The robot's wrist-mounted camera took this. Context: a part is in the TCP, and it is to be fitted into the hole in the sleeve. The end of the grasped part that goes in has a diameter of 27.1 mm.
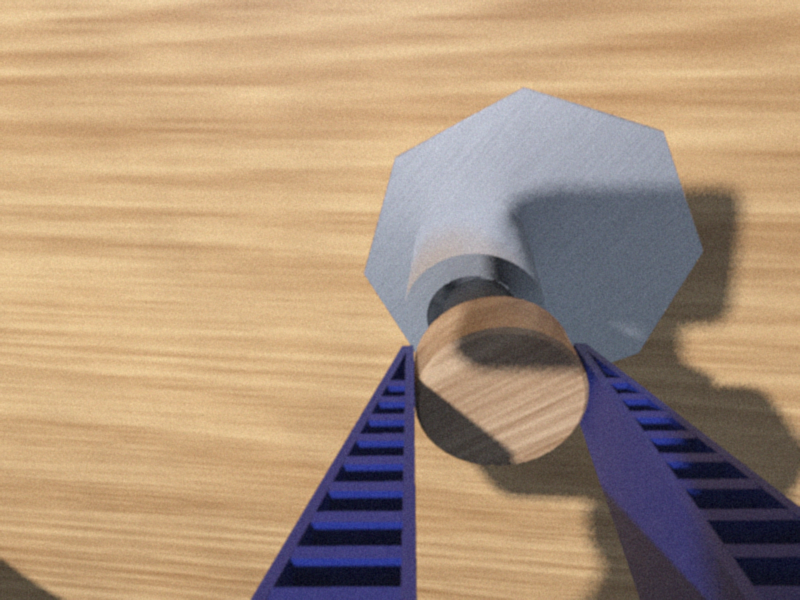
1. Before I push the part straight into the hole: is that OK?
Not yet. Tilt the part's rear end 4.9° to the left and 2.5° further from the camera, pivoting on its tip. Move the part 1.7 mm to the left and 2.9 mm further from the camera. Then push it straight in.

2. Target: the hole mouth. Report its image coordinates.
(473, 317)

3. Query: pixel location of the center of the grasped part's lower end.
(479, 310)

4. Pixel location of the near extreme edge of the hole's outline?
(471, 275)

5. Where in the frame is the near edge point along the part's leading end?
(477, 278)

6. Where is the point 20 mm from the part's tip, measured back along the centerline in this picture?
(488, 348)

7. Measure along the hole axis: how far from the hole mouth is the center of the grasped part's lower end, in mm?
1.1 mm

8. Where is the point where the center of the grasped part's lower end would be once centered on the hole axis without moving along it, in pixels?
(473, 319)

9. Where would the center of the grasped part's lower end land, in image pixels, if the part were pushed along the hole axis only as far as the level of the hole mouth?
(479, 308)
